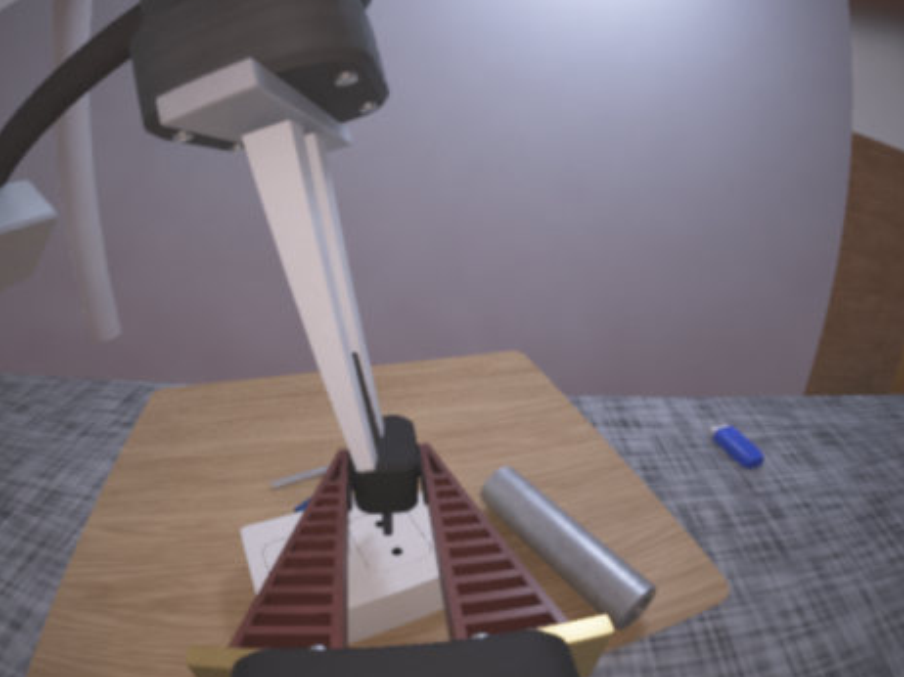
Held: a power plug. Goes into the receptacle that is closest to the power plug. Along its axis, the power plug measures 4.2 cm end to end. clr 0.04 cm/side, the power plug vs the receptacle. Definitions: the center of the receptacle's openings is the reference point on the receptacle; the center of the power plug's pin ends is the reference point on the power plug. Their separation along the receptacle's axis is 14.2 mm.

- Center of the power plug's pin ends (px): [386, 516]
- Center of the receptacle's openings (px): [388, 537]
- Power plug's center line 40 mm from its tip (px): [384, 442]
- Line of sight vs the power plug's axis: 44°
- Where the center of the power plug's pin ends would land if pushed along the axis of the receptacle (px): [388, 539]
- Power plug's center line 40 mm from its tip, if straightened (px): [381, 439]
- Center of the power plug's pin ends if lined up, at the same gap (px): [386, 514]
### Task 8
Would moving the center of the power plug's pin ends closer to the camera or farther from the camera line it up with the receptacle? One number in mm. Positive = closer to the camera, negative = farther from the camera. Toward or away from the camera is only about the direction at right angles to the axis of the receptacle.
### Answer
-1.3
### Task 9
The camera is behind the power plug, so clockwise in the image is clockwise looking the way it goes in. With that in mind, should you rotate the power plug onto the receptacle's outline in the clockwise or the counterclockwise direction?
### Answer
Rotate it in the counterclockwise direction.
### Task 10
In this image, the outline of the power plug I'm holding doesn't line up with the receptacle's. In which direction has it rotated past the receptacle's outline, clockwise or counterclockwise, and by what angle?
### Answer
Clockwise, 20°.
